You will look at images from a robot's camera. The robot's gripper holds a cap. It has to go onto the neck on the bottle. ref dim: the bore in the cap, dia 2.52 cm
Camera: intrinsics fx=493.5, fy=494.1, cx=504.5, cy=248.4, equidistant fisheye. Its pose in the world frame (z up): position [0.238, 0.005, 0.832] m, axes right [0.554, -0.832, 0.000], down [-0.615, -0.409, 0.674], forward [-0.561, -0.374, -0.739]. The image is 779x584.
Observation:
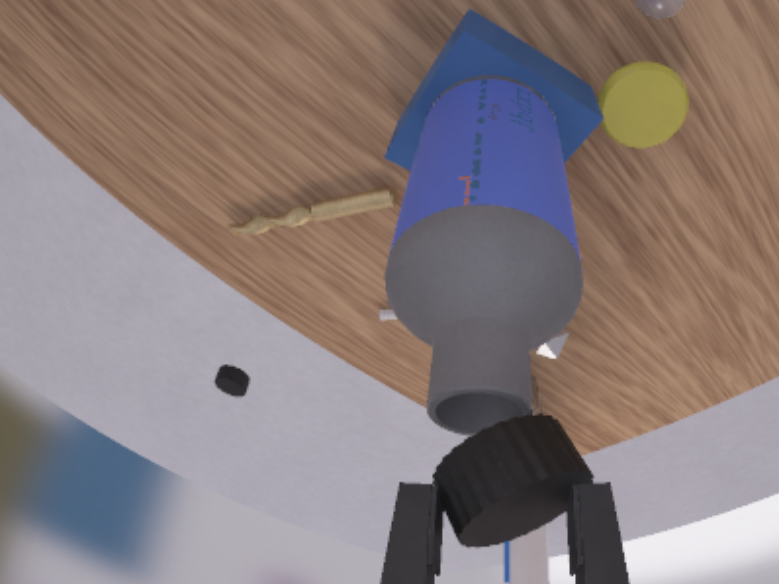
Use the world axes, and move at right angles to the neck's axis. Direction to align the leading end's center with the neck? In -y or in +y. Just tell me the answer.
+y
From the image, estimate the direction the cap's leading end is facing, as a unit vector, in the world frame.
[-0.28, 0.32, -0.90]
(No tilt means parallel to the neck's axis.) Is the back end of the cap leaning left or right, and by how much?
Right, 25°
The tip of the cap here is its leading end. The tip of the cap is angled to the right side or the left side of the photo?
It is angled to the left side.
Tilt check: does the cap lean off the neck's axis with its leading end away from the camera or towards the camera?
Away
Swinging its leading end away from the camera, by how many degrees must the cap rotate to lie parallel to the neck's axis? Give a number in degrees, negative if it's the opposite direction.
-4
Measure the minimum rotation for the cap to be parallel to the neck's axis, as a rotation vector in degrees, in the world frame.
[-19, -17, 0]
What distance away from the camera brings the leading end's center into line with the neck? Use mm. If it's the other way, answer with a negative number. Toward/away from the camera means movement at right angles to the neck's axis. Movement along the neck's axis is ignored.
-1.0
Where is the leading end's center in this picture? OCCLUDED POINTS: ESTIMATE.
(498, 457)
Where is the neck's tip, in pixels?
(479, 414)
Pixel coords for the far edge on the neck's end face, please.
(479, 436)
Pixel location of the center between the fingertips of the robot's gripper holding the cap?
(504, 496)
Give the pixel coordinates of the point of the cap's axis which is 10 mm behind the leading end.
(519, 495)
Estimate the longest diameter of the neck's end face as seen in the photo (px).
102 px
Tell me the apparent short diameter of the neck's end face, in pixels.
48 px
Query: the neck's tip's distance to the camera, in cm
11.2 cm
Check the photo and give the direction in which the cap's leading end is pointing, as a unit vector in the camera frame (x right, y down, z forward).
[-0.42, -0.57, 0.70]
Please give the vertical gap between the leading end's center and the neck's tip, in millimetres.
10.1 mm
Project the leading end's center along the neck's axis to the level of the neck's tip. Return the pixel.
(499, 417)
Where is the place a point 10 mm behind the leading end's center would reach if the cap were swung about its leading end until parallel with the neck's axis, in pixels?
(498, 500)
